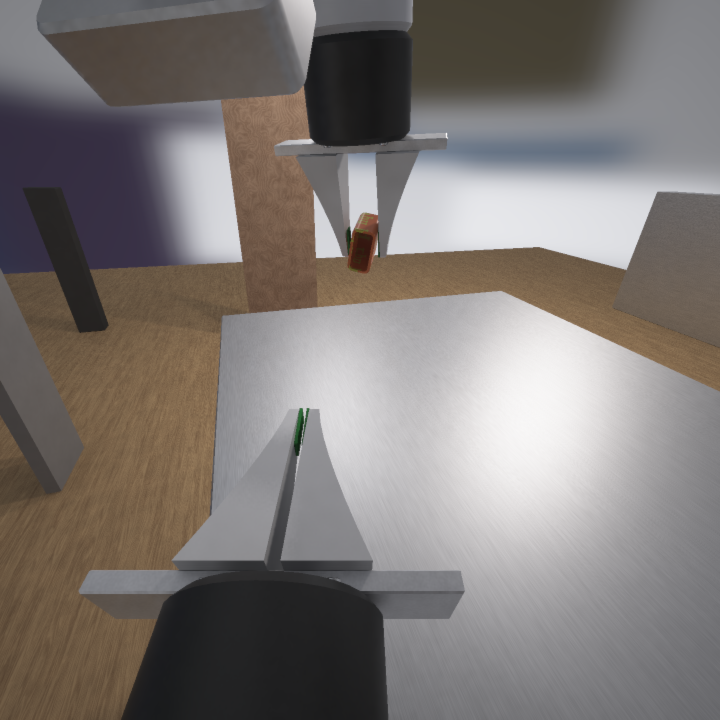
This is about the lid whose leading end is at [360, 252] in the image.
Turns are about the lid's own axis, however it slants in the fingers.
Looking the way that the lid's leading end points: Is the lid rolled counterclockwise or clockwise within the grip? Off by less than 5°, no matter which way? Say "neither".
Counterclockwise
